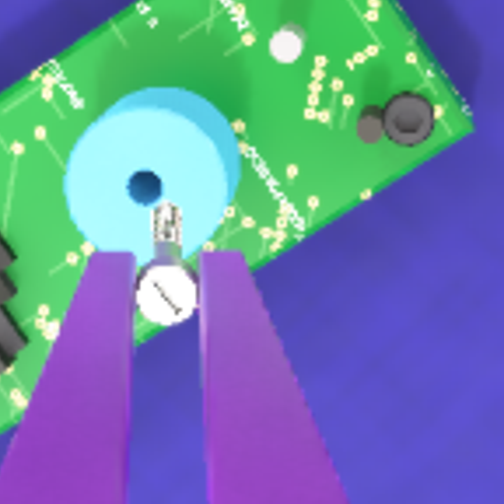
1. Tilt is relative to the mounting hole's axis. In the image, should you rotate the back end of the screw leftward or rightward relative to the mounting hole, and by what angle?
Leftward, 9°

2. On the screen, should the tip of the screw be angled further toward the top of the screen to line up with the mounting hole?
No

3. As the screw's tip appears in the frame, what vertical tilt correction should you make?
Tip tilted down

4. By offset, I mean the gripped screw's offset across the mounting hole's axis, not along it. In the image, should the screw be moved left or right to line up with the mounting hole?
Left

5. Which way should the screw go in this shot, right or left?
It should go left.
